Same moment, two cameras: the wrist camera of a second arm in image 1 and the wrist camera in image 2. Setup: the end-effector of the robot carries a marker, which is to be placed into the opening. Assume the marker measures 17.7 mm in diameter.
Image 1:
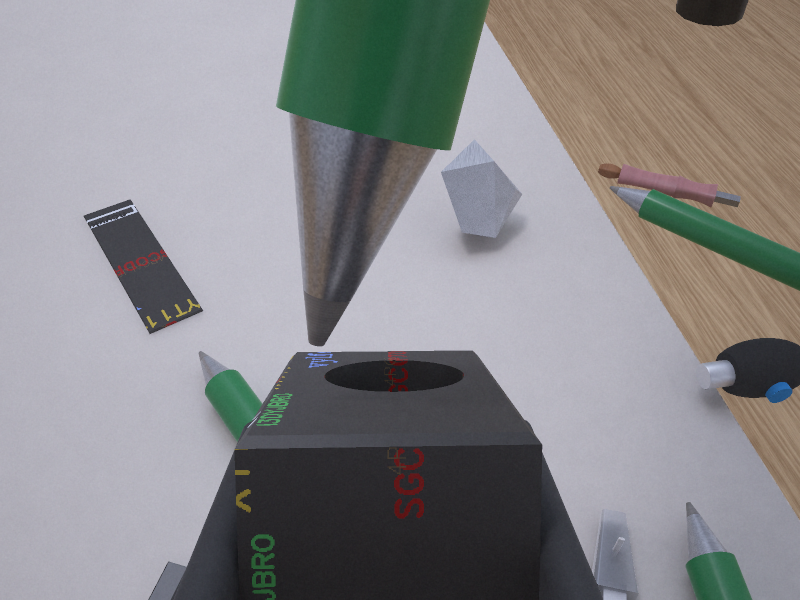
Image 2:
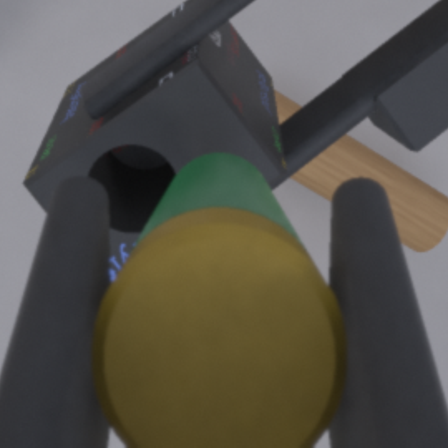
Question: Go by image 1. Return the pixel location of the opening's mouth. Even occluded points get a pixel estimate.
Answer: (394, 374)
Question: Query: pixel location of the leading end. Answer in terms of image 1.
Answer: (316, 343)
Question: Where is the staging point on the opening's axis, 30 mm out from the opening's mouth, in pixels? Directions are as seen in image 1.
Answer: (392, 141)
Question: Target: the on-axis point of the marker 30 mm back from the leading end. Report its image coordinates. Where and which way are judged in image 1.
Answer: (379, 59)
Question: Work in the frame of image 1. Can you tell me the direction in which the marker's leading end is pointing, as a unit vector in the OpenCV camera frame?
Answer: [-0.24, 0.93, 0.28]
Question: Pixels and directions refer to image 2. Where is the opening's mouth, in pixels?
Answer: (132, 189)
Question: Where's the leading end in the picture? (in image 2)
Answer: (219, 195)
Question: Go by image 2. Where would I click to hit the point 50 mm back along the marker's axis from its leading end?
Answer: (219, 222)
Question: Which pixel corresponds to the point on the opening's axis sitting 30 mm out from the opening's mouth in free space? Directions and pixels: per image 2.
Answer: (118, 255)
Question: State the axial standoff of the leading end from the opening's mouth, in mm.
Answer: 7 mm
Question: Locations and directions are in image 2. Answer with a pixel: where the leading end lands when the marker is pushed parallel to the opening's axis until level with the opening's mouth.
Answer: (219, 181)
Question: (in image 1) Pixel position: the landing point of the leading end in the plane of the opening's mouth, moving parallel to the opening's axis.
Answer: (317, 405)
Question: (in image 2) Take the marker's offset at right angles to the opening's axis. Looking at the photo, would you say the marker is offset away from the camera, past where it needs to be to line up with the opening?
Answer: No
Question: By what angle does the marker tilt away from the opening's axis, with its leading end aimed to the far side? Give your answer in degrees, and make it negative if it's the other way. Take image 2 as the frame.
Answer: 17
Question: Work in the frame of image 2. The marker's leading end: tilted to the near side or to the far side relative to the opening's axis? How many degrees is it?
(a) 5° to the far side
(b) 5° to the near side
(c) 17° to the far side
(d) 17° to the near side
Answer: c
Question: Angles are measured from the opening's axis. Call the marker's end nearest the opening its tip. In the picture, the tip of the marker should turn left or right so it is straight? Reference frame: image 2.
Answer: left
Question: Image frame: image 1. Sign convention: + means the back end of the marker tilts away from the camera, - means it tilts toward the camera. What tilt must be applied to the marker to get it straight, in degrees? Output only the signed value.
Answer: +11
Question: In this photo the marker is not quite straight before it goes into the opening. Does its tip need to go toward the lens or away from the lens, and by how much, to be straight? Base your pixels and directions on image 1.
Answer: Toward the lens, 11°
